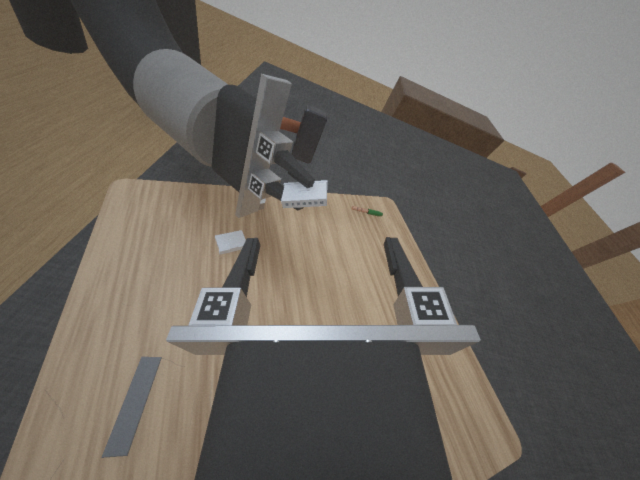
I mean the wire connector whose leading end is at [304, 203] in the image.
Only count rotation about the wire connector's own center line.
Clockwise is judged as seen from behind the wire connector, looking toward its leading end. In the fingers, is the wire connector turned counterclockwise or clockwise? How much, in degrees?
Clockwise, 26 degrees
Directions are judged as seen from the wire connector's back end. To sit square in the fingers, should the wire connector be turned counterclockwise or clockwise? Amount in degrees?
Counterclockwise, 26 degrees
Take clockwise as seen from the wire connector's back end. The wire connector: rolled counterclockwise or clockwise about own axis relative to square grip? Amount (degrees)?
Clockwise, 26 degrees
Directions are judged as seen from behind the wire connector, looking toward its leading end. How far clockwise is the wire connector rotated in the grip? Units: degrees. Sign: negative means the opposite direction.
26
